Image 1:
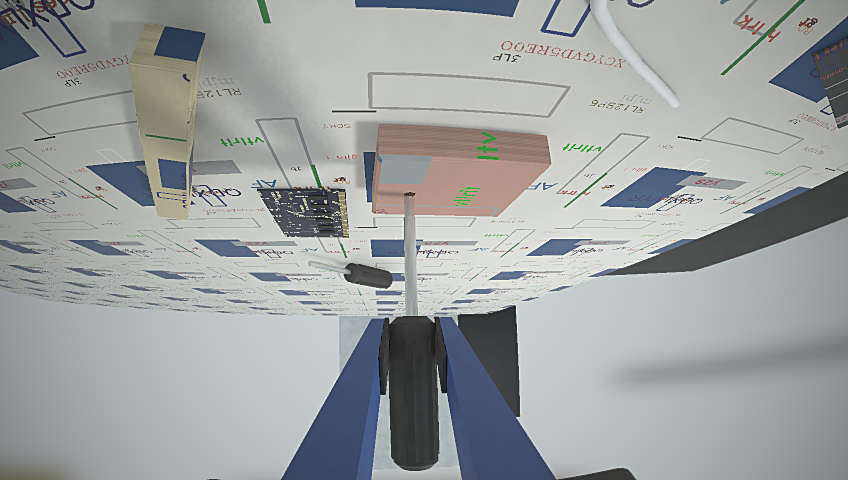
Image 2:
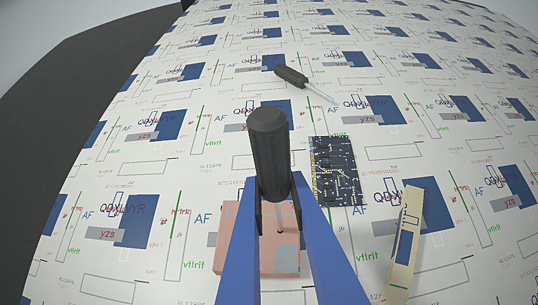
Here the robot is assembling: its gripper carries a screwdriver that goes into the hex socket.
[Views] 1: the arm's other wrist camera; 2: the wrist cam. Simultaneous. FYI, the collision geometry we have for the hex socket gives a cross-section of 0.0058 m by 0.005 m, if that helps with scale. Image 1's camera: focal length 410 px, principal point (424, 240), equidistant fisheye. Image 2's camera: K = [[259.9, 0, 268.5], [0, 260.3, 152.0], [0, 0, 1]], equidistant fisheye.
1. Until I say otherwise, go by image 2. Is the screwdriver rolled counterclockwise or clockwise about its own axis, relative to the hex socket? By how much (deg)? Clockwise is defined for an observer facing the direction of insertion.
Hard to tell from this view: somewhere between 2 degrees clockwise and 40 degrees counterclockwise. I'd look again from closer, or from another side.

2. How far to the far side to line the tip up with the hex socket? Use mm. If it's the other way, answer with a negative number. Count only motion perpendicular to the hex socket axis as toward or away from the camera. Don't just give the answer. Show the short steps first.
Image 2: tip at (280, 229), hex socket at (280, 230)
Image 1: tip at (409, 197), hex socket at (409, 194)
Let g be the gap along the axis, d the offset away from image 2's camera, and s the offset to the right in image 2
s ≈ 0.2 mm
In image 2 it looks 1.4 mm out along the axis: 0.44 g + 0.9 d = 1.4
In image 1 it looks 1.3 mm out along the axis: 0.93 g + 0.36 d = 1.3
Solving: g = 1.0 mm, d = 1.1 mm
Answer: -1.1
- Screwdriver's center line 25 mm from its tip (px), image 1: (410, 249)
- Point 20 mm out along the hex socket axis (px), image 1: (410, 236)
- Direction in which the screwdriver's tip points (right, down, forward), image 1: [-0.03, -0.97, 0.25]
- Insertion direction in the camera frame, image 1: [-0.03, -0.97, 0.25]
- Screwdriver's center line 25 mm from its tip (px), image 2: (278, 214)
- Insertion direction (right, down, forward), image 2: [0.09, 0.68, 0.73]
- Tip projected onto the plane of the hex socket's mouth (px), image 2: (280, 229)
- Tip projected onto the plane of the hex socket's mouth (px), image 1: (409, 195)
